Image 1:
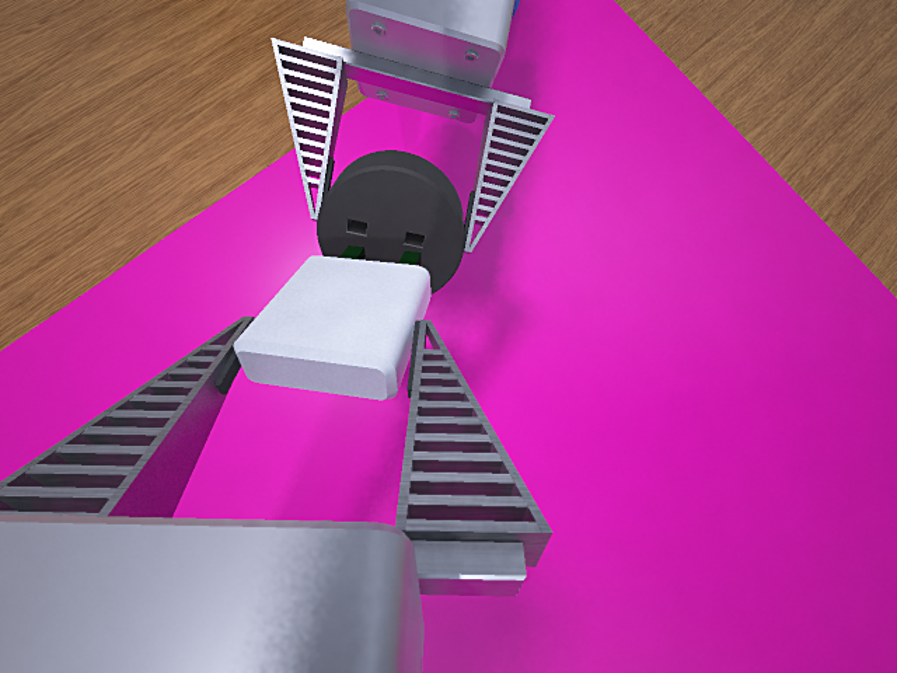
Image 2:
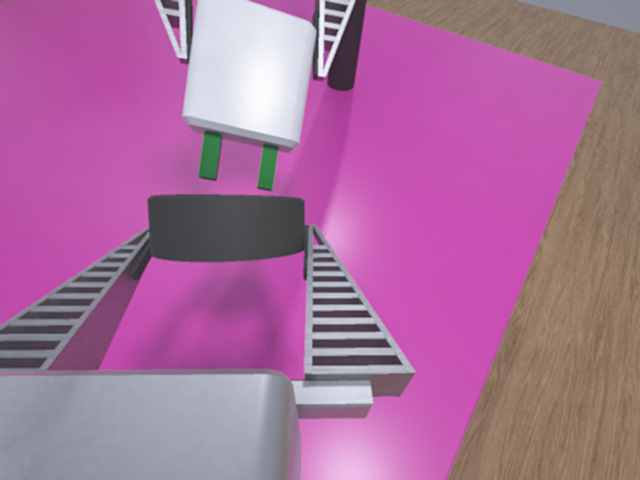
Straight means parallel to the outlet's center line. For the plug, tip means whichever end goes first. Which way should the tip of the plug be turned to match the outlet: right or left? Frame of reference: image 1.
Left

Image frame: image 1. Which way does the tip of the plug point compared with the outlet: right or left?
Right

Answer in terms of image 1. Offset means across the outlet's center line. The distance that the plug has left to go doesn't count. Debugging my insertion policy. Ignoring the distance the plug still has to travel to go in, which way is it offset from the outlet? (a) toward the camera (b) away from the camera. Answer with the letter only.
b

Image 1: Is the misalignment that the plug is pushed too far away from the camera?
Yes

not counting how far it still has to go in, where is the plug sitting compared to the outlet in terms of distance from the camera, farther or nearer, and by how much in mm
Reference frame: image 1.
farther, 5.1 mm

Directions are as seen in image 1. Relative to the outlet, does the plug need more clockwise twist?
Yes.

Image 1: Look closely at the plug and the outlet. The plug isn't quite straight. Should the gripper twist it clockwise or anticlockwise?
clockwise

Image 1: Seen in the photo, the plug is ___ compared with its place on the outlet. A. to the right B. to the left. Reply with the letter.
A

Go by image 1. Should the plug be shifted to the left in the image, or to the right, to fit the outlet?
It should be shifted to the left.

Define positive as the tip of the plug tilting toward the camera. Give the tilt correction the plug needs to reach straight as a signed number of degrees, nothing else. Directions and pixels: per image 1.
-3.9

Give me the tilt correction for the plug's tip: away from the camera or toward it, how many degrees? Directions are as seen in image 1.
Away from the camera, 3.9°
